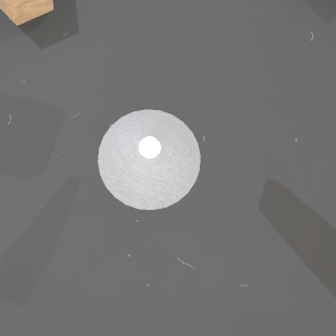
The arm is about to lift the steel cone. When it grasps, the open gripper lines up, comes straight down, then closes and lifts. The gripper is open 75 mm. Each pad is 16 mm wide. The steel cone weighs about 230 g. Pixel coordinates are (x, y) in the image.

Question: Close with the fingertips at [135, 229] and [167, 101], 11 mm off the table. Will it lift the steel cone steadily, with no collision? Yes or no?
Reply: No
